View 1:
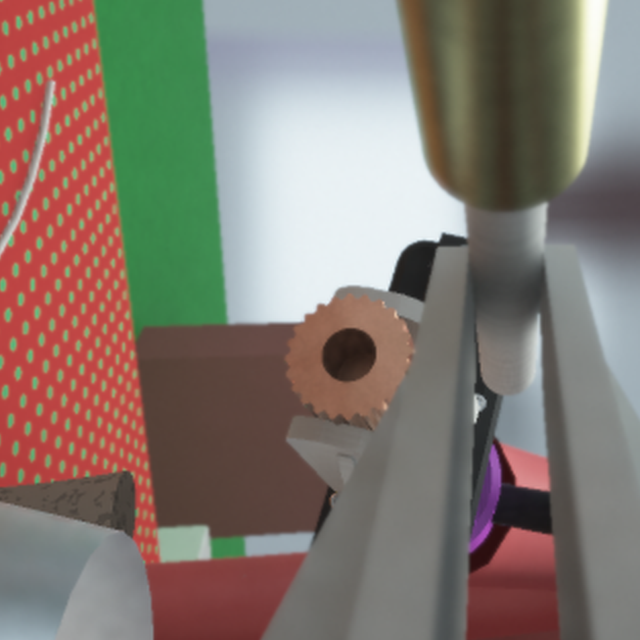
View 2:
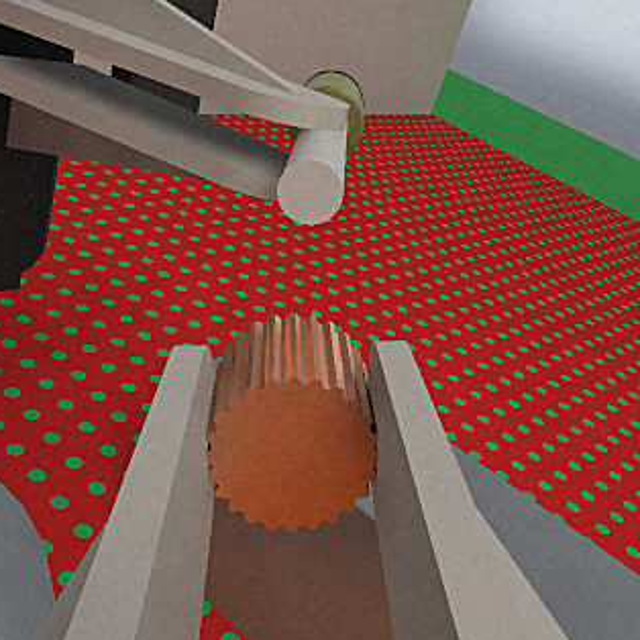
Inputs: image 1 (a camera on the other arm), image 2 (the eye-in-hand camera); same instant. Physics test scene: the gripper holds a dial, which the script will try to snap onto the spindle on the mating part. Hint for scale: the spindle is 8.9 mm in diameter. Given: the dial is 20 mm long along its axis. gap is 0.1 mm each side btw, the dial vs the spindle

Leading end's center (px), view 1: (349, 354)
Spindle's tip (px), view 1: (508, 368)
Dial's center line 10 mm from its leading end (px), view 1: (357, 368)
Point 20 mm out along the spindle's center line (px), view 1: (508, 404)
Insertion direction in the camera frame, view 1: [-0.02, -0.51, -0.86]
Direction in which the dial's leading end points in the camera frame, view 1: [0.00, -0.43, -0.90]
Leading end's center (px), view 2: (291, 382)
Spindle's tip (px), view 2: (310, 192)
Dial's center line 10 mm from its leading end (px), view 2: (292, 417)
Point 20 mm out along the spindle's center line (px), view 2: (301, 230)
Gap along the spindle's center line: 0.0026 m
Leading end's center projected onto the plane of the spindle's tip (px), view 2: (292, 374)
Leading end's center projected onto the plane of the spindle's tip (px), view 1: (346, 349)
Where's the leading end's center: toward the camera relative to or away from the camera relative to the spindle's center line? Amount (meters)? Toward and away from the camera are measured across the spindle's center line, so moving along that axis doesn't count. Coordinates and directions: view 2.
0.0268 m away
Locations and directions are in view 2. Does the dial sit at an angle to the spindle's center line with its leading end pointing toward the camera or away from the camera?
Toward
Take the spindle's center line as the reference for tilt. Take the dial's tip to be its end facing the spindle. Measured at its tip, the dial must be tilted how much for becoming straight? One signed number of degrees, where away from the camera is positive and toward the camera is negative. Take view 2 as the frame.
+2°
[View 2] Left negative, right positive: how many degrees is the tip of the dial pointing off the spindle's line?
-5°
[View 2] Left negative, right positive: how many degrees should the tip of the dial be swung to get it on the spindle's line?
5°
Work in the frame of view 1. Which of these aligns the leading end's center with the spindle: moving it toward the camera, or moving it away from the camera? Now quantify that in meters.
0.0108 m toward
